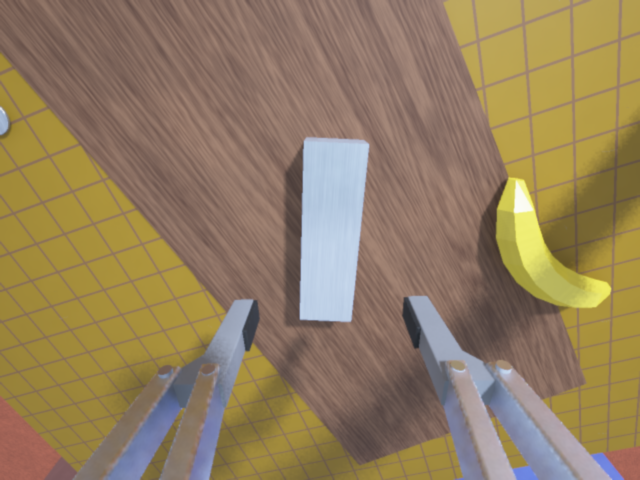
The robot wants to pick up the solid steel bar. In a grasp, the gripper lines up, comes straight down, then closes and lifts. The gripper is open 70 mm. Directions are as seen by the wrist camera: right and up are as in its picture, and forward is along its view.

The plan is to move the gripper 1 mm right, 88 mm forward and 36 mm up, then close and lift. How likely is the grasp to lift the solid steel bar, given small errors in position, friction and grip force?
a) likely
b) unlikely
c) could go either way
c

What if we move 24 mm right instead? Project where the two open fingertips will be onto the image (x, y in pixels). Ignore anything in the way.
[307, 309] and [452, 306]

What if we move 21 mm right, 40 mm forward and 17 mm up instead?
[304, 267] and [418, 264]

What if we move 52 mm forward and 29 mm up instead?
[274, 247] and [381, 245]

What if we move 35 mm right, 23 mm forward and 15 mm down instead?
[328, 325] and [454, 323]
